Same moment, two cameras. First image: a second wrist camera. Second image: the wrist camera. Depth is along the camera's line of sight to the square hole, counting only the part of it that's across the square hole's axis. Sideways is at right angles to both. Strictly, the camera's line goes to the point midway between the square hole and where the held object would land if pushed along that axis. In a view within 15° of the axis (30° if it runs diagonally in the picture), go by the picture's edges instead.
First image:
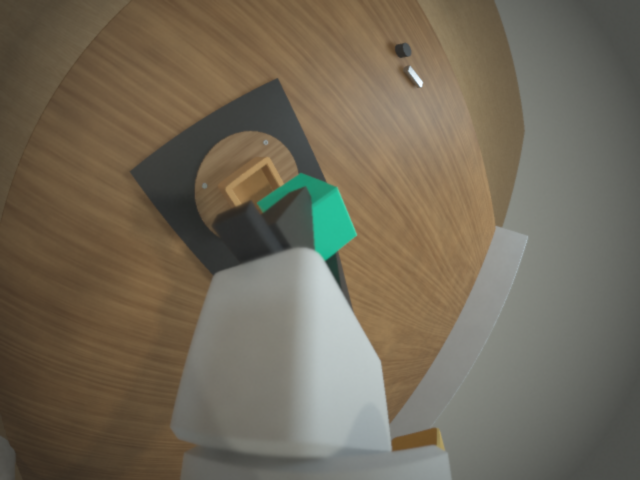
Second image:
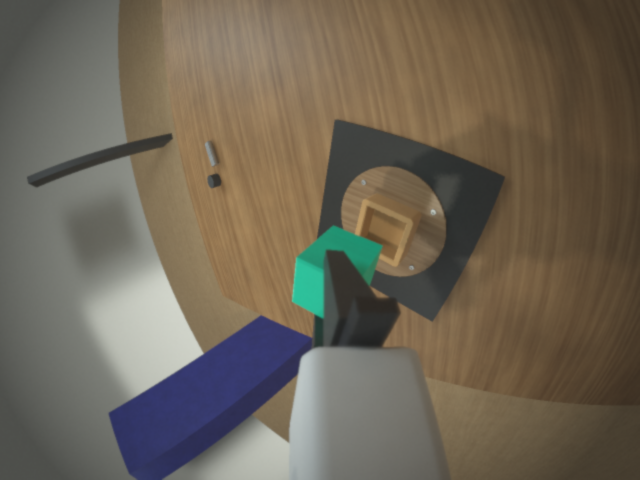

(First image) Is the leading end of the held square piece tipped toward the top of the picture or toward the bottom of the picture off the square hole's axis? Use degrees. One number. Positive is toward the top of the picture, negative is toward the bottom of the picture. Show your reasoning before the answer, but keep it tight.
Leading end at [290, 207]
30 mm back along its center line: [311, 223]
If it were straight, that would be at [318, 218]
The difference has a component of 6.6 px toward the bottom of the picture
At about 1.78 px/mm, that's 6.6 / 1.78 = 3.7 mm
Its back end leans asin(3.7 / 30) = 7° that way, so its leading end points toward the top of the picture
=> 7
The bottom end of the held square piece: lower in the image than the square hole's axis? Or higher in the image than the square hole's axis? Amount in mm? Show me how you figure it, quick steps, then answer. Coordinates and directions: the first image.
Leading end at [290, 207], square hole at [260, 193]
Gap along the axis ≈ 45.0 mm
Pushed straight in, it lands at [260, 197]
Its miss has a component of 2.9 px toward the bottom of the picture
Scale that way ≈ 1.25 px/mm
Offset = 2.9 / 1.25 = 2.3 mm
=> lower, 2.3 mm
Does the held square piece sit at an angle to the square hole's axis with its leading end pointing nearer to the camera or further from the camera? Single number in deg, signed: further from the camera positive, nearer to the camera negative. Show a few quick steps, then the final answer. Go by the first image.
If it were straight, the held square piece would be seen about 34° from end-on
It's seen about 30° from end-on
Its back end leans 34 - 30 = 4° nearer to the camera, so its leading end points further from the camera
=> 4
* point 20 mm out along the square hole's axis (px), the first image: [272, 197]
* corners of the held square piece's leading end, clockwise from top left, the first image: [258, 202], [299, 175], [317, 212], [281, 239]
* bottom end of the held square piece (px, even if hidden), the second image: [352, 256]
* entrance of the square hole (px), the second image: [380, 233]
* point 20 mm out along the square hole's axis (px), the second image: [368, 243]
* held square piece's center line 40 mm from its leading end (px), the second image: [322, 291]
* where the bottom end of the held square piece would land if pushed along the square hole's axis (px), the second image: [382, 232]
